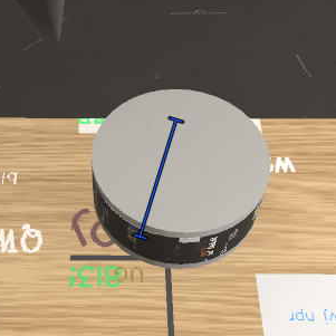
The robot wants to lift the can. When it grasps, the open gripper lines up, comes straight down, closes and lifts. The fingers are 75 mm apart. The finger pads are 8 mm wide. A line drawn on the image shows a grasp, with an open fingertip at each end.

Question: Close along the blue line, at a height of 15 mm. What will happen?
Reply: A finger hits the can on the way in.
